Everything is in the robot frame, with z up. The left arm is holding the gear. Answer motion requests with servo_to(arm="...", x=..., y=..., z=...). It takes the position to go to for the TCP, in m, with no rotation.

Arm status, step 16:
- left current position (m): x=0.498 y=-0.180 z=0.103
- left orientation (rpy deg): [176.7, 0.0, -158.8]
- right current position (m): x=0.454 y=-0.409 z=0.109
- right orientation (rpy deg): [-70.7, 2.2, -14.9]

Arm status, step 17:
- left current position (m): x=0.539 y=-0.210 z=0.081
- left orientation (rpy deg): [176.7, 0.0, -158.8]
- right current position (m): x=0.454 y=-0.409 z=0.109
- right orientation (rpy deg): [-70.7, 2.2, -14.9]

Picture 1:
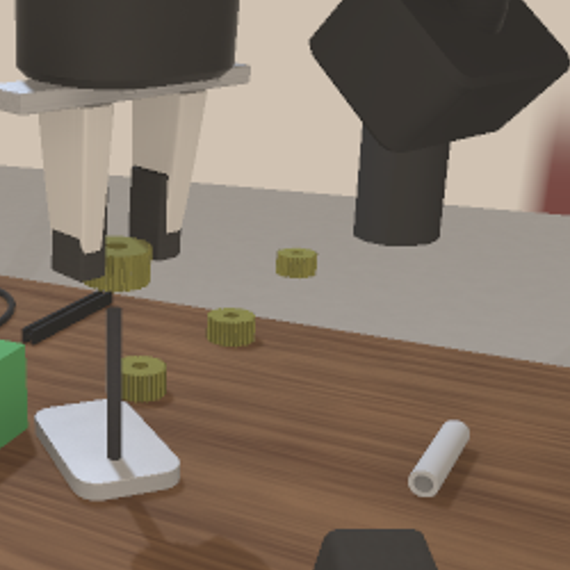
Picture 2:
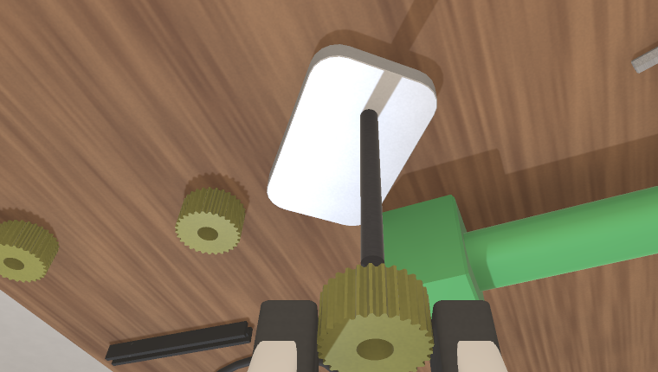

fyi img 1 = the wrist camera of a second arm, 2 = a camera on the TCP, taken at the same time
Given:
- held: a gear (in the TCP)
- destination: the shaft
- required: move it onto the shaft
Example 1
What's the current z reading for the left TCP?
0.081
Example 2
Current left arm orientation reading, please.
[176.7, 0.0, -158.8]
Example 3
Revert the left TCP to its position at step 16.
servo_to(arm="left", x=0.498, y=-0.180, z=0.103)
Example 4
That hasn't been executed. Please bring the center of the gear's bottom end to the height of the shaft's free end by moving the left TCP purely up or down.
servo_to(arm="left", x=0.539, y=-0.210, z=0.071)
